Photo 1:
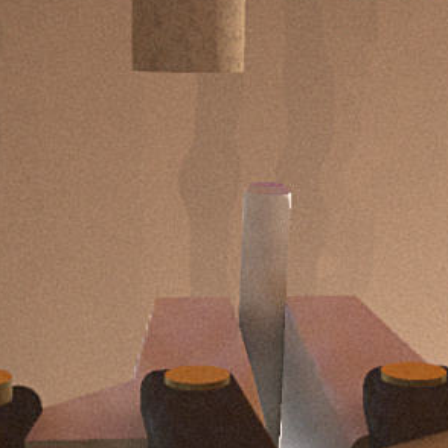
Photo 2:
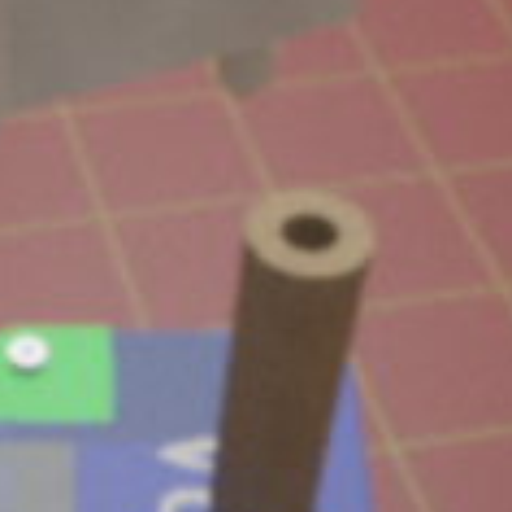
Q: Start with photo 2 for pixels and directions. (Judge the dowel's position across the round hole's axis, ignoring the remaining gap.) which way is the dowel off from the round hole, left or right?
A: left
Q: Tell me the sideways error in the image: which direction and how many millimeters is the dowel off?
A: Left, 7.7 mm
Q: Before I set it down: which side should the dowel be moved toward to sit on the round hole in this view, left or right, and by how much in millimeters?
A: Right, 7.7 millimeters
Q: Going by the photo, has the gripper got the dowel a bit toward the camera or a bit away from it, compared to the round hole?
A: A bit away from the camera, 4.6 mm.
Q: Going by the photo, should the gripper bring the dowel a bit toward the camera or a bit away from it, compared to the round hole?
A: A bit toward the camera, 4.6 mm.
